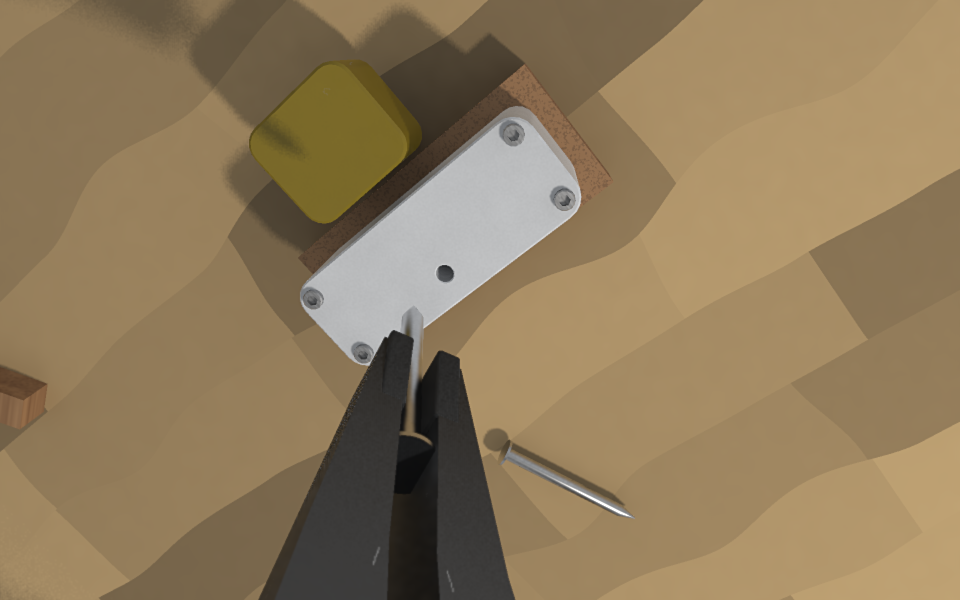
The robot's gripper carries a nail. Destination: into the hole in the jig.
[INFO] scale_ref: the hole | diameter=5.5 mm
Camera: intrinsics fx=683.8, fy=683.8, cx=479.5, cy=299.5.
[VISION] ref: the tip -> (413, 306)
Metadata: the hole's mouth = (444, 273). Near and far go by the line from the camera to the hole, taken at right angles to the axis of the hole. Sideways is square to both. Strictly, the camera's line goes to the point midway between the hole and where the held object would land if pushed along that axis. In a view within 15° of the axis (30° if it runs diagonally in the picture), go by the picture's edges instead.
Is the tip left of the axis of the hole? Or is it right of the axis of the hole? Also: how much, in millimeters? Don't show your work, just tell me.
left, 4.0 mm

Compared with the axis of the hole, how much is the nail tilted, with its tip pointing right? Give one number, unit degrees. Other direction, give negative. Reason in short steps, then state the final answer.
Tip at (413, 306)
50 mm back along its center line: (406, 420)
If it were straight, that would be at (363, 409)
The difference has a component of 43.8 px right
At about 5.76 px/mm, that's 43.8 / 5.76 = 7.6 mm
Its rear end leans asin(7.6 / 50) = 9° that way, so its tip points left
=> -9

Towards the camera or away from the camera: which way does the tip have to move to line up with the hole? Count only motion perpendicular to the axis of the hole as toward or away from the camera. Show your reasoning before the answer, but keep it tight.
Tip at (413, 306), hole at (444, 273)
Gap along the axis ≈ 42.4 mm
Pushed straight in, it lands at (438, 256)
Its miss has a component of 13.2 px towards the camera
Scale that way ≈ 3.14 px/mm
Offset = 13.2 / 3.14 = 4.2 mm
=> away
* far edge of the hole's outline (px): (441, 281)
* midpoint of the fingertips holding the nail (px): (406, 379)
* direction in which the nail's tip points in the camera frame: [-0.07, -0.39, 0.92]
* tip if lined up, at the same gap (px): (421, 327)
